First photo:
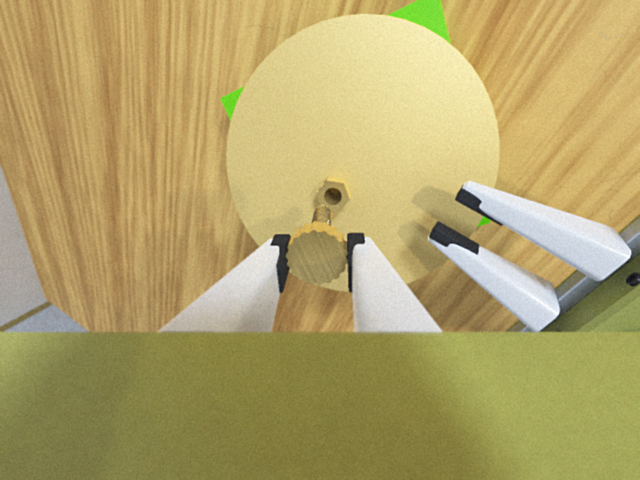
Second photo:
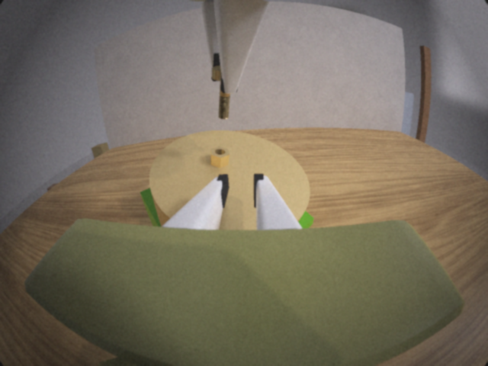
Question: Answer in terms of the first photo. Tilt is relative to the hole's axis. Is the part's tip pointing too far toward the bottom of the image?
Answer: No
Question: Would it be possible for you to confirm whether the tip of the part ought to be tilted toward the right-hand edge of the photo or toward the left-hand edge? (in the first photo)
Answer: It ought to be tilted toward the right-hand edge.
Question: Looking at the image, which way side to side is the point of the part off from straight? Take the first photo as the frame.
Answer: Left
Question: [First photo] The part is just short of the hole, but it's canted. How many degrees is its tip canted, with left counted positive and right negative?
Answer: +4°
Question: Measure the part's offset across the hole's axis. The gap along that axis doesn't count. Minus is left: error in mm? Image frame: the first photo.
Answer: -1.0 mm
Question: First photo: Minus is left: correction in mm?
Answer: 1.0 mm
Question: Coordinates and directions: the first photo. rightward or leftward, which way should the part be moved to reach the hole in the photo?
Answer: rightward
